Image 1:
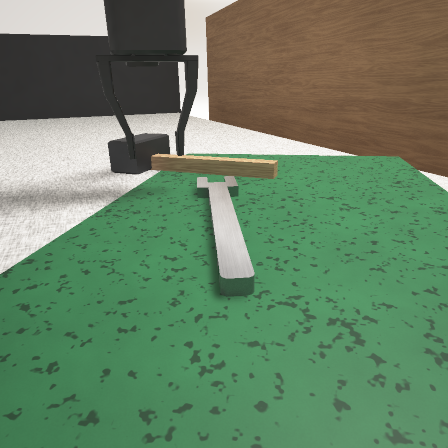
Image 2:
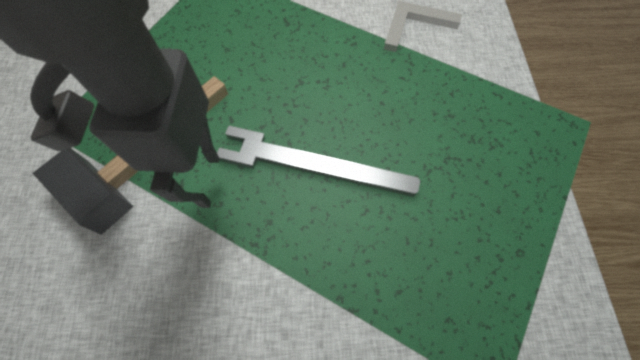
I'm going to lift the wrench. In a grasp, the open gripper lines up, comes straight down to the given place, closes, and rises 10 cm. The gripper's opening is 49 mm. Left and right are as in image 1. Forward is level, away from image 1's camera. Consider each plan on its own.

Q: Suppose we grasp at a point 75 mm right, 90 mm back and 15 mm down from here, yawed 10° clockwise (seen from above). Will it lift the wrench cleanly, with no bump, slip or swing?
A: No.

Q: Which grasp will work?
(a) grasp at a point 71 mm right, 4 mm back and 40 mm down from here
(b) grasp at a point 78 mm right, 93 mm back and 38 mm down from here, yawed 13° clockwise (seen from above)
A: (b)

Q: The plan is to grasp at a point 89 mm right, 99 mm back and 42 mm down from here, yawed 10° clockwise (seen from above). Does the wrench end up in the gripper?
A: Yes

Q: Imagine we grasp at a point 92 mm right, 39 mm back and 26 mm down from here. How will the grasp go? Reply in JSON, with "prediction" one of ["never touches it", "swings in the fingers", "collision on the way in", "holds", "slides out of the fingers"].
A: {"prediction": "never touches it"}

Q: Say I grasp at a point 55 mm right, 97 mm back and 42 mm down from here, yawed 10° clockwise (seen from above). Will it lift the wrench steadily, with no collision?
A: No

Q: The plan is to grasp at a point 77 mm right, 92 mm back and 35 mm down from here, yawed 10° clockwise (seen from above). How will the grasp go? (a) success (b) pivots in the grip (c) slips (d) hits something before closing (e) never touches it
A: a

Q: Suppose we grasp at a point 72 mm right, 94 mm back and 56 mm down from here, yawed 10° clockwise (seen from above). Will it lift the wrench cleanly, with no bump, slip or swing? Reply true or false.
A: false

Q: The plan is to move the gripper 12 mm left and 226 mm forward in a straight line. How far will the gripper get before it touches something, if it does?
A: About 125 mm

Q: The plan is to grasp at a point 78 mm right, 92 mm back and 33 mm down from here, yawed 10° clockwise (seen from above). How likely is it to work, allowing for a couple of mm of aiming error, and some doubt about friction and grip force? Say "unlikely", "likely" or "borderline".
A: borderline

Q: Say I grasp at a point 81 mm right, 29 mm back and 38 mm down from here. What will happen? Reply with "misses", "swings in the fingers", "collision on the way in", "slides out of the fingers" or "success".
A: swings in the fingers
